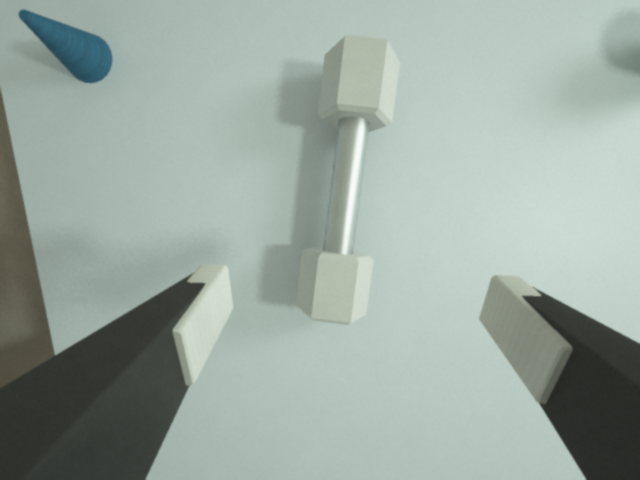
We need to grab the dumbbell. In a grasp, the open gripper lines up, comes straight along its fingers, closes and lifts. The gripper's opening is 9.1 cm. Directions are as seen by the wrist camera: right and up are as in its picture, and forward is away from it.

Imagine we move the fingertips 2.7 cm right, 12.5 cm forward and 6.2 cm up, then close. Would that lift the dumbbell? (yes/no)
yes
